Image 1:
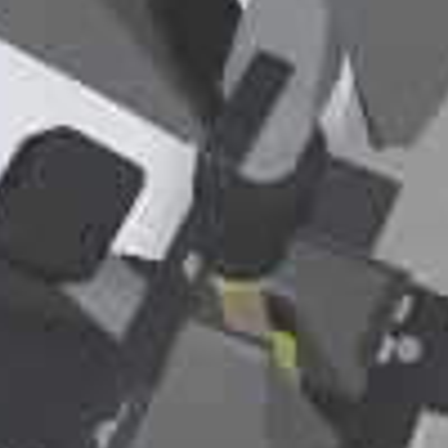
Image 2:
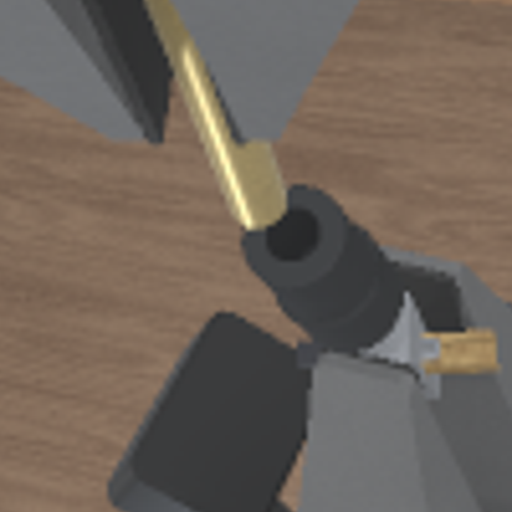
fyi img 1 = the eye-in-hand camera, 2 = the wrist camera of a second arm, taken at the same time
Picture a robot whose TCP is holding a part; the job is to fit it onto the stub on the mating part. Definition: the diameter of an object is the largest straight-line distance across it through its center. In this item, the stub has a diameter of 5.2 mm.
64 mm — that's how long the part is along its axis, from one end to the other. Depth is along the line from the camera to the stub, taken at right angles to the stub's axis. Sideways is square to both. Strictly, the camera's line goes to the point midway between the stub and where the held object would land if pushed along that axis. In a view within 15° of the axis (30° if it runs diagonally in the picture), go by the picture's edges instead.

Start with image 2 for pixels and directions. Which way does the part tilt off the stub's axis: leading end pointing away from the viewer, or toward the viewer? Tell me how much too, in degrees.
1° toward

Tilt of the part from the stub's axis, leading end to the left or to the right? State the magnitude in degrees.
10° left

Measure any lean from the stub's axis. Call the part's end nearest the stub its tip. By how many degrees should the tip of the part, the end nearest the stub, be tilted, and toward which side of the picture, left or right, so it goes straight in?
10° to the right

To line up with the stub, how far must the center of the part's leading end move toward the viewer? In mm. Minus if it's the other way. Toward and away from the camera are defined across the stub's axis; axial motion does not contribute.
0.2

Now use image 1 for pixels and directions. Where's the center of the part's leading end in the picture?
[242, 237]

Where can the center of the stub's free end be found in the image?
[233, 268]

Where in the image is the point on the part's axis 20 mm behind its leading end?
[260, 163]

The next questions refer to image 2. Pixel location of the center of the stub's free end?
[258, 202]

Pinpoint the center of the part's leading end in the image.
[292, 234]

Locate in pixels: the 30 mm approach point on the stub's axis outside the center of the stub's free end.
[301, 317]

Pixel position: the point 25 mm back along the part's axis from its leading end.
[355, 304]

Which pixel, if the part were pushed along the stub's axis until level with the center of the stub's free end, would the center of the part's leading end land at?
[279, 193]

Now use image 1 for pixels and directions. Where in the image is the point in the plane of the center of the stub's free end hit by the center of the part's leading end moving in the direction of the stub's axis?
[247, 257]
